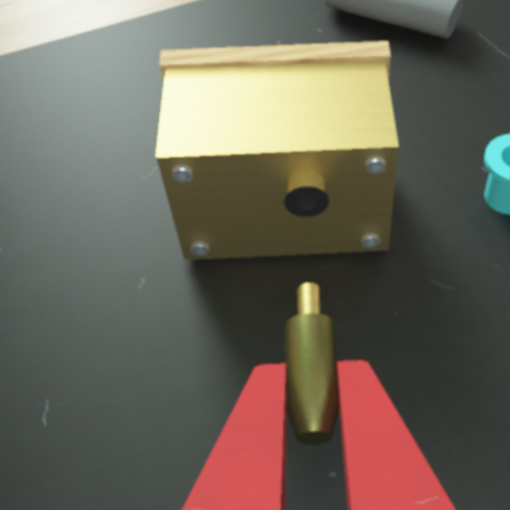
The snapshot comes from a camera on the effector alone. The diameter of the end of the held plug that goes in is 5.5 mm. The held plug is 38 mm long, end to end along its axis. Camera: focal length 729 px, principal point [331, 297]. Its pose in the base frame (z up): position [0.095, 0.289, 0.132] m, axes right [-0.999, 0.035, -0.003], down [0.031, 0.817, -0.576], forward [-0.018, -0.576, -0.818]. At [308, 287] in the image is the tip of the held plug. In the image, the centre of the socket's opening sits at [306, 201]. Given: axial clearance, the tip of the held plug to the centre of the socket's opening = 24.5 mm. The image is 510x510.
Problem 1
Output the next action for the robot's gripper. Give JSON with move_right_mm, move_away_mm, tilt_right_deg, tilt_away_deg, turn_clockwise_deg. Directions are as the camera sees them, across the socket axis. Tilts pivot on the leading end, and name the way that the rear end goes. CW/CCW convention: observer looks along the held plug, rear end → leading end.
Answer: {"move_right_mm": 0.6, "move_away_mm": -3.4, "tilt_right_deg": 1, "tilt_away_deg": -2, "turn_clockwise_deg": 0}
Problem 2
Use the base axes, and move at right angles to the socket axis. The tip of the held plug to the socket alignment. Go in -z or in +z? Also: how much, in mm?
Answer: +z, 3 mm
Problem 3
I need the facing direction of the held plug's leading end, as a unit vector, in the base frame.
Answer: [0.01, -1.00, 0.03]
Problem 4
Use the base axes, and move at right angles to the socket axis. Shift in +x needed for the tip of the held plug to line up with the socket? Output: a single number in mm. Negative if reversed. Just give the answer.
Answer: -1
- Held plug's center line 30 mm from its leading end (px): [312, 401]
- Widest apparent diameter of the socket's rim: 23 px
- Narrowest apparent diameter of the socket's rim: 15 px
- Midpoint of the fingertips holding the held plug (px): [311, 372]
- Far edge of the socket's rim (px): [307, 209]
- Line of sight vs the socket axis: 47°
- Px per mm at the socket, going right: 3.9
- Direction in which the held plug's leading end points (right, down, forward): [-0.05, -0.83, 0.55]
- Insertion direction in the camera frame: [-0.06, -0.82, 0.58]
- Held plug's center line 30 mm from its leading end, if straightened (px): [314, 399]
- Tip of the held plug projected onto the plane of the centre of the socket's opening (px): [304, 211]
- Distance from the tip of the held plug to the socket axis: 3 mm
